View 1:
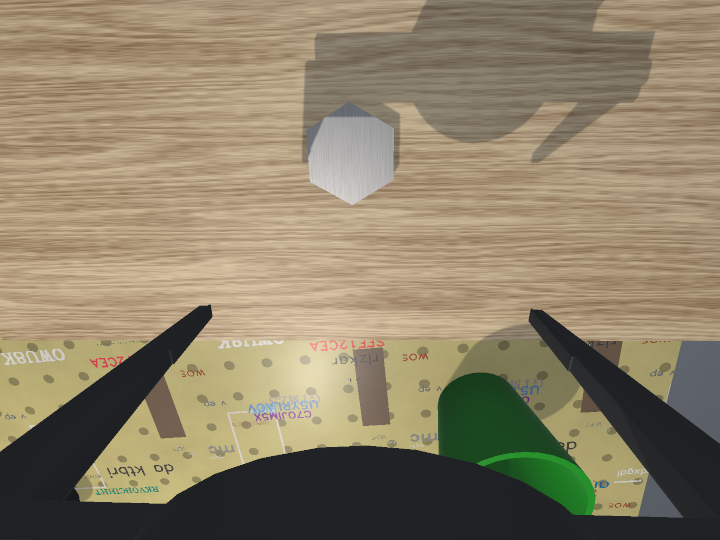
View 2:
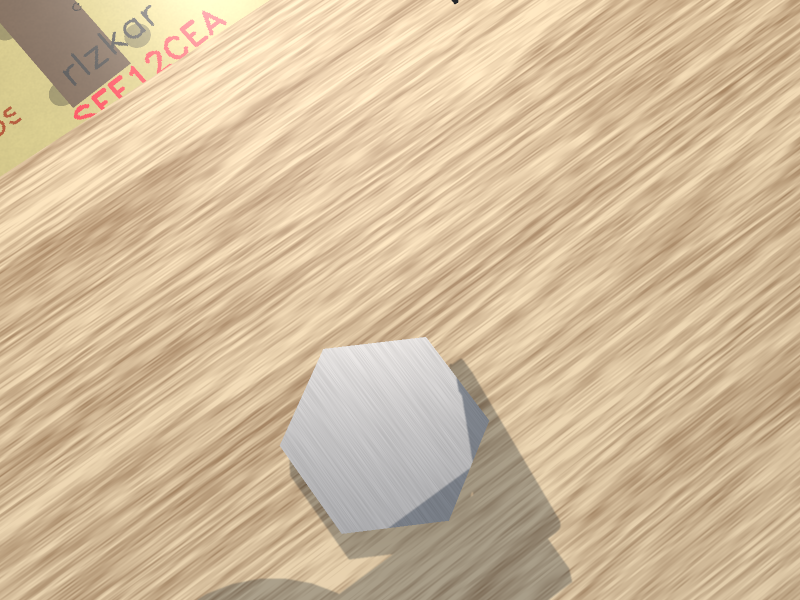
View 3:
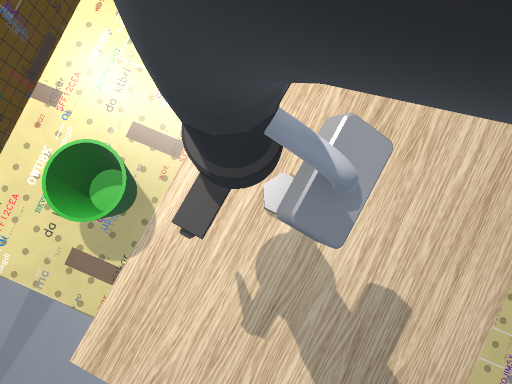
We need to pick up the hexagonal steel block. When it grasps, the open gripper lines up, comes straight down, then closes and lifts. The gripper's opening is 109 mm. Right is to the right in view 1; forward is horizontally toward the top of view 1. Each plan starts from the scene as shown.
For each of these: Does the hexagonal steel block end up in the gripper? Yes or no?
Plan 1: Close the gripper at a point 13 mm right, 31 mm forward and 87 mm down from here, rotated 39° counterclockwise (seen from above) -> No
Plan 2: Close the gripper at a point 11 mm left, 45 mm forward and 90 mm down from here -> Yes
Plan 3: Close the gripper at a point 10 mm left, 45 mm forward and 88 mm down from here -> Yes
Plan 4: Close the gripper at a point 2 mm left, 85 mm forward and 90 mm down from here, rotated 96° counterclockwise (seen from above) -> No
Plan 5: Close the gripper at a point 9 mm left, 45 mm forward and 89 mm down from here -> Yes
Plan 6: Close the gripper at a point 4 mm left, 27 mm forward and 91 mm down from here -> No
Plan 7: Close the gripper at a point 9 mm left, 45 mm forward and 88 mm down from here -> Yes
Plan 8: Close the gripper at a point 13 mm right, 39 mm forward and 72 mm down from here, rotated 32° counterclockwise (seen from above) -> No
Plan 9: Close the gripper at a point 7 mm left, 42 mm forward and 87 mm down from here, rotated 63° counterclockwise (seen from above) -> Yes
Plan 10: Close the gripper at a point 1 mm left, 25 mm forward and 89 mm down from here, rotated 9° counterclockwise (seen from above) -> No
